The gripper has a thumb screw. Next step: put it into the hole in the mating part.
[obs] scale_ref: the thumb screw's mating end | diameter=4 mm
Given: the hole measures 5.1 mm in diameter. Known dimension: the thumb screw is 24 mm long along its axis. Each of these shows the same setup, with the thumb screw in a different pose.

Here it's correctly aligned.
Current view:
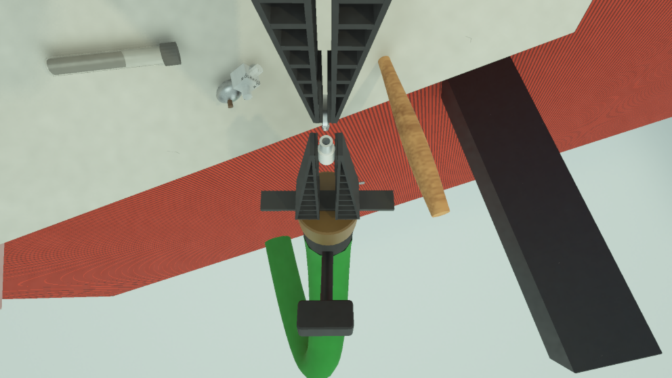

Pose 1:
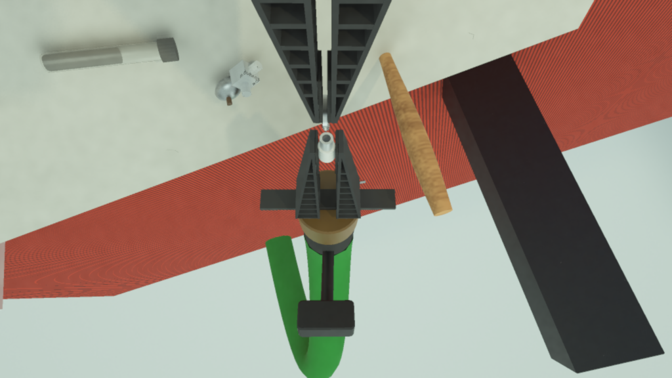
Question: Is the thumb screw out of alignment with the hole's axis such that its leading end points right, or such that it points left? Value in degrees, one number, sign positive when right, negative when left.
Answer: 0.4

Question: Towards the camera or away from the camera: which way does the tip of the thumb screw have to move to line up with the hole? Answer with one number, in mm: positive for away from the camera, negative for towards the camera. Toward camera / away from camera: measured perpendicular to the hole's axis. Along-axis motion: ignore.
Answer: -0.4
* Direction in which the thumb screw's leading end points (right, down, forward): [-0.01, 0.33, 0.94]
